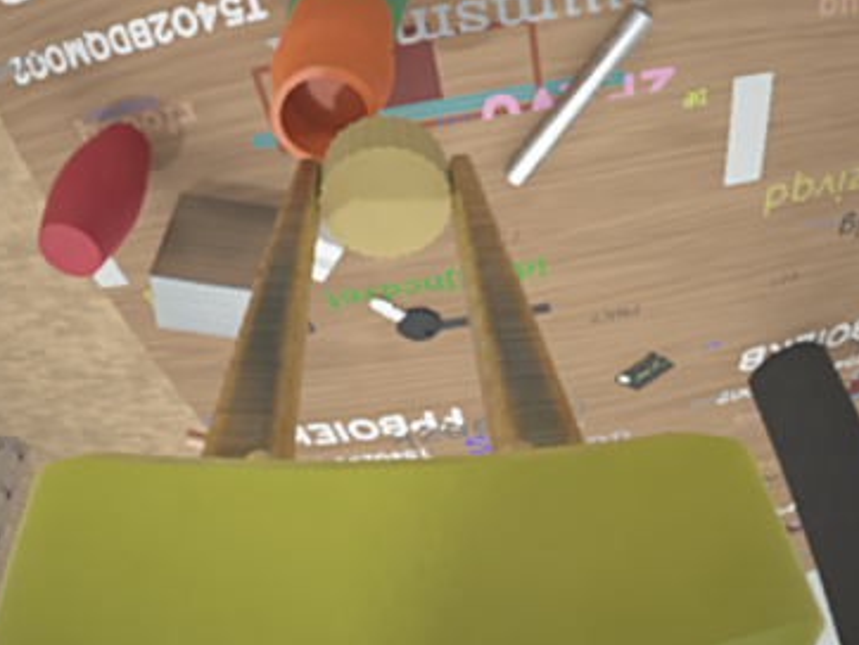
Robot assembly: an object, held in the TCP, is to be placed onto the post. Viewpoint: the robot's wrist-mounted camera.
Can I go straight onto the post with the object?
Not yet. Move the object 18.4 mm left and 14.3 mm to the near side. Then push it straight on.

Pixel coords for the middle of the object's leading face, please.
(385, 170)

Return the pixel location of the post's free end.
(323, 118)

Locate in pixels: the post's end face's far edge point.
(321, 163)

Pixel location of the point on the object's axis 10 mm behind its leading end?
(385, 189)

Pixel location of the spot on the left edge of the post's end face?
(271, 114)

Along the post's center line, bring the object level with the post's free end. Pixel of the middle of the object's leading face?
(385, 167)
